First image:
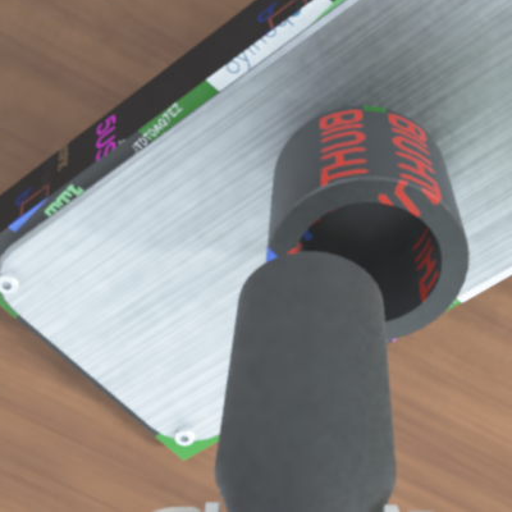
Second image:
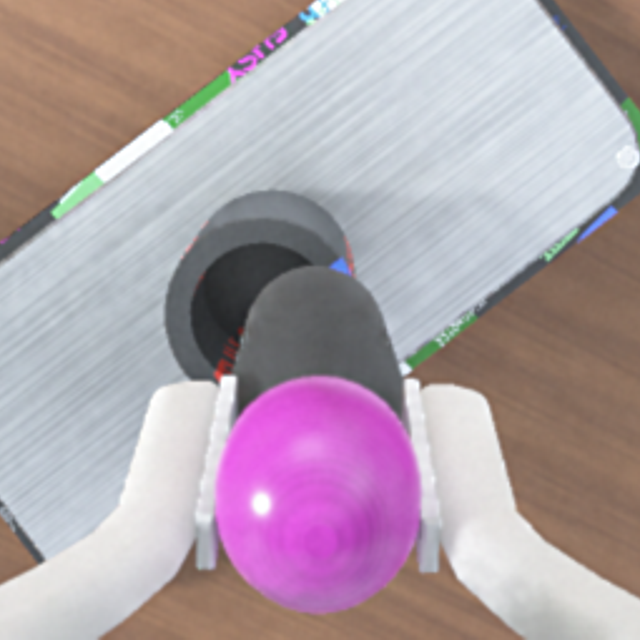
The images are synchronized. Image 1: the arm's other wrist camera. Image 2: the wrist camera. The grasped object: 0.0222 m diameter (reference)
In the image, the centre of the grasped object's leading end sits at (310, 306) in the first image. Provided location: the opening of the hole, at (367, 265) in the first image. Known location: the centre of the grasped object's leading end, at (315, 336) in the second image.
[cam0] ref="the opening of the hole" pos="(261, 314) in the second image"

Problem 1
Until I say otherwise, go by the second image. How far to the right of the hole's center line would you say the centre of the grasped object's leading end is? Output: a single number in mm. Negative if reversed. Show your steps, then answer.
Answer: Leading end at (315, 336), hole at (261, 314)
Gap along the axis ≈ 10.8 mm
Pushed straight in, it lands at (316, 315)
Its miss has a component of 54.2 px right
Scale that way ≈ 5.88 px/mm
Offset = 54.2 / 5.88 = 9.2 mm
So: +9.2
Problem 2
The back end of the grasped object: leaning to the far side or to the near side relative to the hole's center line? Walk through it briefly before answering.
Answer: If it were straight, the grasped object would be seen about 19° from end-on
It's seen about 15° from end-on
Its back end leans 19 - 15 = 4° to the near side, so its leading end points to the far side
So: near side
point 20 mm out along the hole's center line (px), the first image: (375, 347)
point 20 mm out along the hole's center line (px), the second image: (251, 357)
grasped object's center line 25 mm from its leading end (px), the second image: (316, 391)
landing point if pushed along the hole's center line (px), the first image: (310, 265)
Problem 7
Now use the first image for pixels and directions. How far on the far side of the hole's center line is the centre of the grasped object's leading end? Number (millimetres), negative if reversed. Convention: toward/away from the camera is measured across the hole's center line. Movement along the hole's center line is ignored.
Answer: -0.6
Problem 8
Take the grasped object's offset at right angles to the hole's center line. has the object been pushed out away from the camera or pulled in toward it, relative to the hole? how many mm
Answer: pulled in toward the camera, 0.6 mm
